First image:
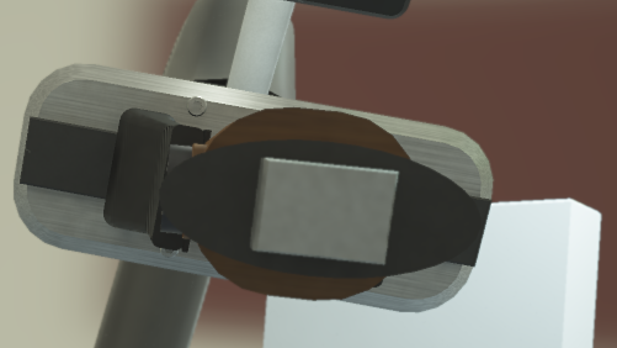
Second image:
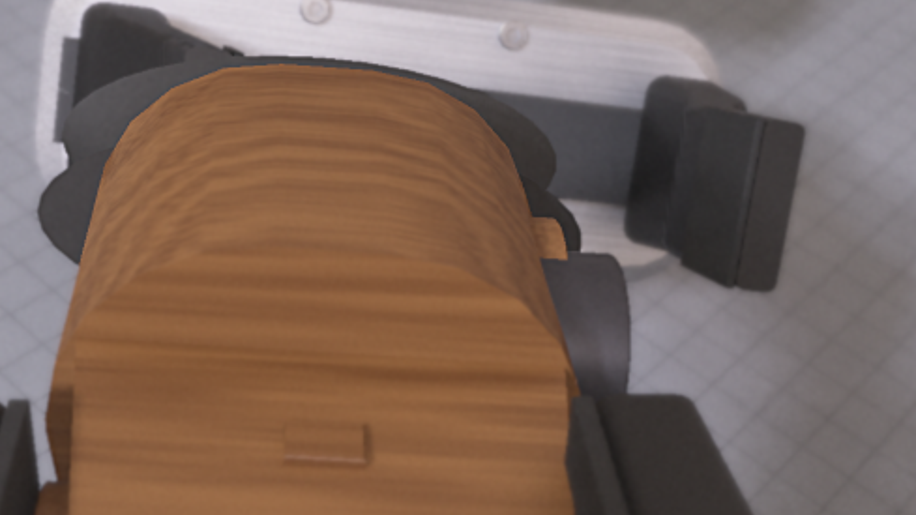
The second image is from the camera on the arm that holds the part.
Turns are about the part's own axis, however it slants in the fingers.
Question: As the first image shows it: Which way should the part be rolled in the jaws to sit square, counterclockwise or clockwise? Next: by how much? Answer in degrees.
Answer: 4° clockwise
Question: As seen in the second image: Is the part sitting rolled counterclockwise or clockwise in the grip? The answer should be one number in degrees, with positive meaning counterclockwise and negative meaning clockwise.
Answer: -4
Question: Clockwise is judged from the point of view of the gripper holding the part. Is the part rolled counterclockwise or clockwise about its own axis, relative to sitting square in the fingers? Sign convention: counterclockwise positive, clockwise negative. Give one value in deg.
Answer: -4
